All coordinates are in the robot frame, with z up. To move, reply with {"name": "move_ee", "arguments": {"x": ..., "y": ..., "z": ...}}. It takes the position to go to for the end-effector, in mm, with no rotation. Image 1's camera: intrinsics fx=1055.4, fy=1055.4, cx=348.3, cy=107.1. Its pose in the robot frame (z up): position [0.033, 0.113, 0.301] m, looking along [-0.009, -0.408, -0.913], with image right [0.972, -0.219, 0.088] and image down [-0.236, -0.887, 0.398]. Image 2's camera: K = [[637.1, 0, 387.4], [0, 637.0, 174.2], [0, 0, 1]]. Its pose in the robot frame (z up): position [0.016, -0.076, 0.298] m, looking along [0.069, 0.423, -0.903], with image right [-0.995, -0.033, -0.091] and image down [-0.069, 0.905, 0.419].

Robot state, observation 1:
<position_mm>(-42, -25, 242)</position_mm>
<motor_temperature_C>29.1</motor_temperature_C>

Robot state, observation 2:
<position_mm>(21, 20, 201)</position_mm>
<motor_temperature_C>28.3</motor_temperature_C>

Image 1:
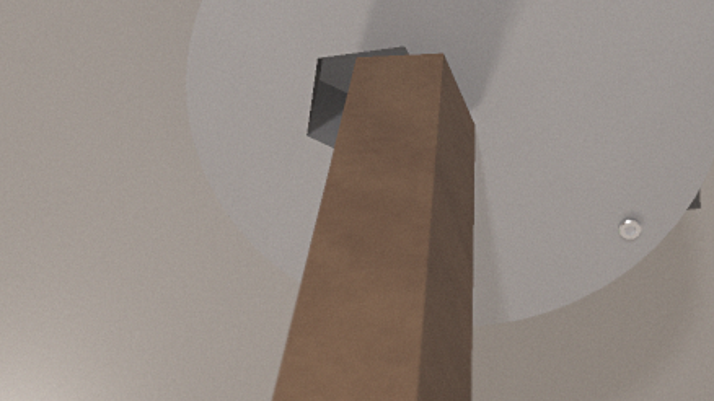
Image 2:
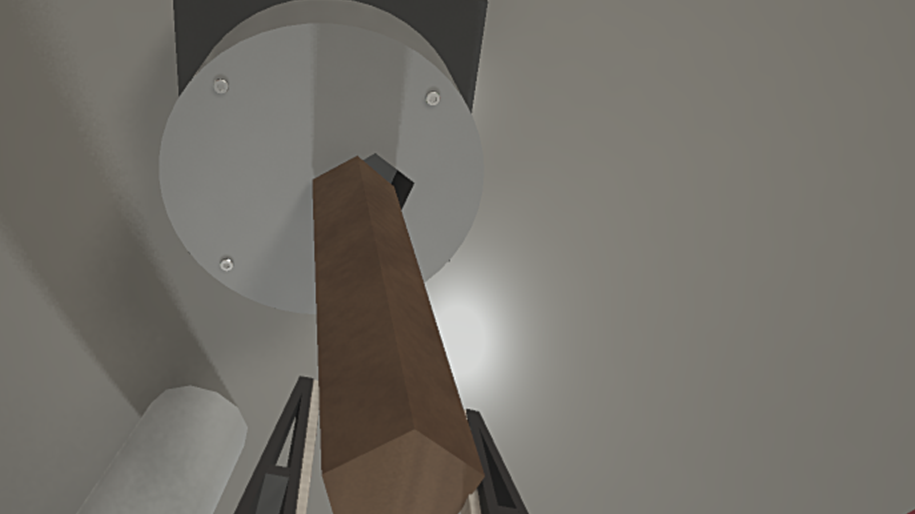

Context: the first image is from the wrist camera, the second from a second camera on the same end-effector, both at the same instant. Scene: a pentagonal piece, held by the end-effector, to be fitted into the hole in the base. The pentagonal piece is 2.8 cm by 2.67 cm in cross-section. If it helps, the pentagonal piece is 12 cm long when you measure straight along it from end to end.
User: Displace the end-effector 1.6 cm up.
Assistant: {"name": "move_ee", "arguments": {"x": 21, "y": 20, "z": 217}}

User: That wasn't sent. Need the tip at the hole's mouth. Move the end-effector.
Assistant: {"name": "move_ee", "arguments": {"x": 14, "y": 20, "z": 197}}

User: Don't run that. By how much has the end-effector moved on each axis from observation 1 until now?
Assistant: (63, 45, -41)
